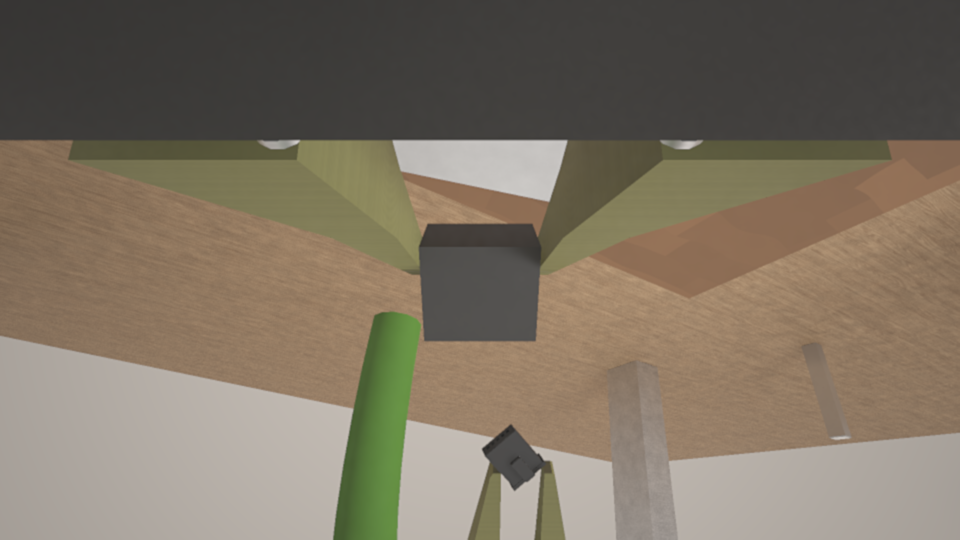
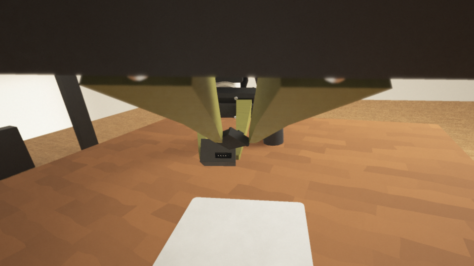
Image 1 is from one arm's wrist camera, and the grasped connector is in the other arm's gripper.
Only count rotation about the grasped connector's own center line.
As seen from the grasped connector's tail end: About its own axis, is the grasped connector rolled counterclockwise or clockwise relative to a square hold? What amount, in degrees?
clockwise, 19.6 deg

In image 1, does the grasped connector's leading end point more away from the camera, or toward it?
toward
